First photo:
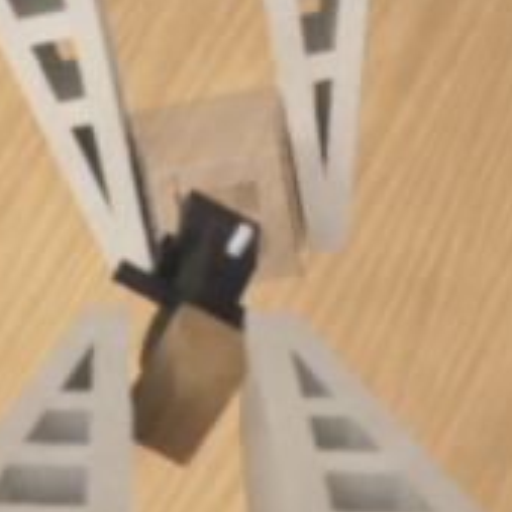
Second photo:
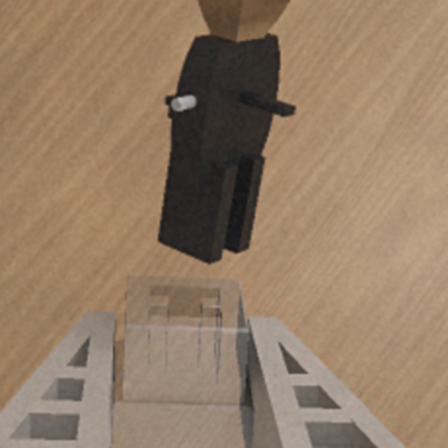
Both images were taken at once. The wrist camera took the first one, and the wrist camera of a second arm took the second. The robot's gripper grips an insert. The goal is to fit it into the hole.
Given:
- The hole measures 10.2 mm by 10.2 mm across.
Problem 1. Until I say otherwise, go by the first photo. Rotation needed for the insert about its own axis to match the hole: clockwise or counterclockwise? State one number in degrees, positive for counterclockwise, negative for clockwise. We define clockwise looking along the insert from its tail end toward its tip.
40
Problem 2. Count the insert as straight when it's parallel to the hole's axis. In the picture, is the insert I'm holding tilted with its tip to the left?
No
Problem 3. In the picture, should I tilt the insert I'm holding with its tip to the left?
Yes
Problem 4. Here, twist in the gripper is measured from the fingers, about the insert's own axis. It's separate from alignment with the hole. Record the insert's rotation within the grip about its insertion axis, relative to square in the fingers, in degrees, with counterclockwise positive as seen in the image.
-27°
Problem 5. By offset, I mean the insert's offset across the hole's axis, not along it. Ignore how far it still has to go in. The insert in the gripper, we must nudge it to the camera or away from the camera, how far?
Away from the camera, 3 mm.
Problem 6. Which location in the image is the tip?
(207, 236)
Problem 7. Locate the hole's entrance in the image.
(223, 226)
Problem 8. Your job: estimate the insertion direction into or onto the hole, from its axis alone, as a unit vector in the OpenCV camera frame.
[0.03, -0.36, 0.93]
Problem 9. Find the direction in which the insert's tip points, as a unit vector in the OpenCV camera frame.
[0.12, -0.38, 0.92]
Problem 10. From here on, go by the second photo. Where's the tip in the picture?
(203, 246)
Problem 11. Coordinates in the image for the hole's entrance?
(185, 300)
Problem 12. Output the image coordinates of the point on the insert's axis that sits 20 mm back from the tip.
(225, 107)
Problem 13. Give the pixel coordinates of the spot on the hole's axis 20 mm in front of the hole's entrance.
(192, 169)
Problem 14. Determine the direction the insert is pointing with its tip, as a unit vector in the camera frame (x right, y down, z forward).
[-0.13, 0.89, 0.43]
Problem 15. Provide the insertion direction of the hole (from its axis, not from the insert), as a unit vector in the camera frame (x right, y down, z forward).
[-0.03, 0.90, 0.43]
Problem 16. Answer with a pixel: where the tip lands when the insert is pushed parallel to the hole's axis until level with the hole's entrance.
(199, 309)
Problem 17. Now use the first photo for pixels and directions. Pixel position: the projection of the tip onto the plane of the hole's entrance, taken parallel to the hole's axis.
(204, 208)
